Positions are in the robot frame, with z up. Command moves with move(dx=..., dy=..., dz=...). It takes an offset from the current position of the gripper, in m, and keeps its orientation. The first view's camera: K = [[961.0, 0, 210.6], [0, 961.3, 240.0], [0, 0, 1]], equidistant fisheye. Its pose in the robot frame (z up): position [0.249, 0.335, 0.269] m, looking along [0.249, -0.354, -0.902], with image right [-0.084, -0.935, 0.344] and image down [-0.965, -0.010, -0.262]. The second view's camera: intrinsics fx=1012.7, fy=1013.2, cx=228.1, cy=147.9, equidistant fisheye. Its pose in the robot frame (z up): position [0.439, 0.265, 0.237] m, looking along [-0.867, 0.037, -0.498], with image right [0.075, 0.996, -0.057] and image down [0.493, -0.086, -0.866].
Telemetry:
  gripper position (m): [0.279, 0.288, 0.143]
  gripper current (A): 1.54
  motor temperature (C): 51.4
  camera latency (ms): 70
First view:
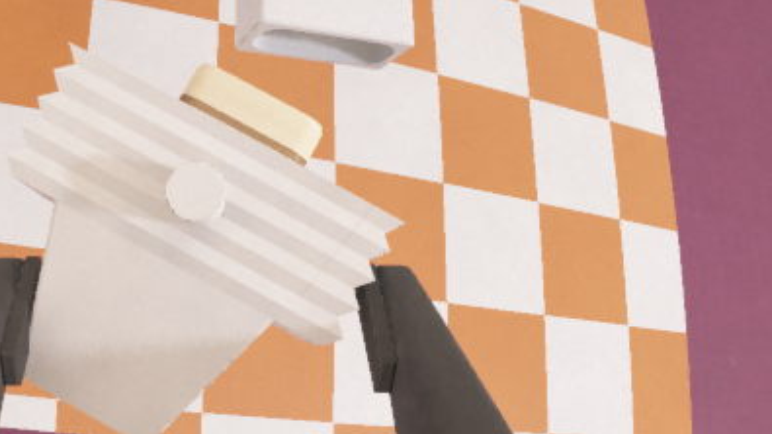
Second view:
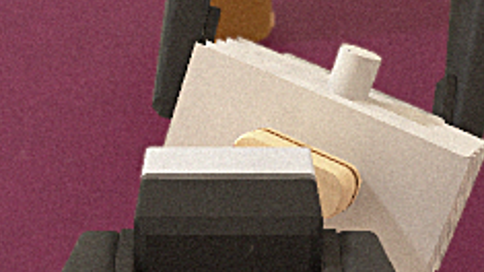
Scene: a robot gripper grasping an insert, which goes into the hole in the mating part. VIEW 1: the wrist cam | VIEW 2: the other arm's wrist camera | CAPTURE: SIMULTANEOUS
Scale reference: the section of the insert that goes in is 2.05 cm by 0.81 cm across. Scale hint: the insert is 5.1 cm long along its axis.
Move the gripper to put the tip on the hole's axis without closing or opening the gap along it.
move(dx=-0.001, dy=-0.009, dz=0.003)
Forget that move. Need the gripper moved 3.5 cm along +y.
move(dx=0.000, dy=0.035, dz=0.000)
